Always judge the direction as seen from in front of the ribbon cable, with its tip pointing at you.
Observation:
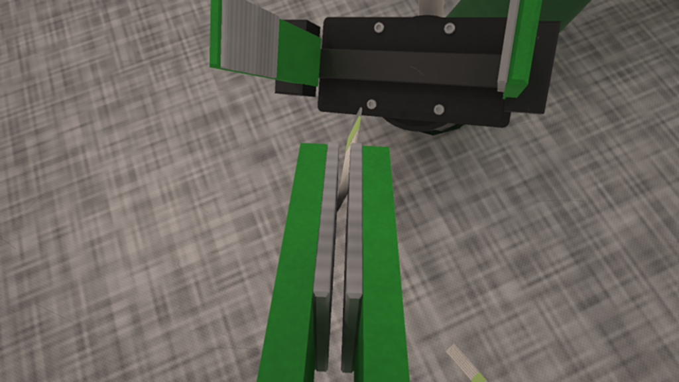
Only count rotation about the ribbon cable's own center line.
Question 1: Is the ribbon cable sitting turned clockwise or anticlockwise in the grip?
anticlockwise

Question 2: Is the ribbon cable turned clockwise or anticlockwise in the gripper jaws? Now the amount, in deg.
anticlockwise, 19.4 deg
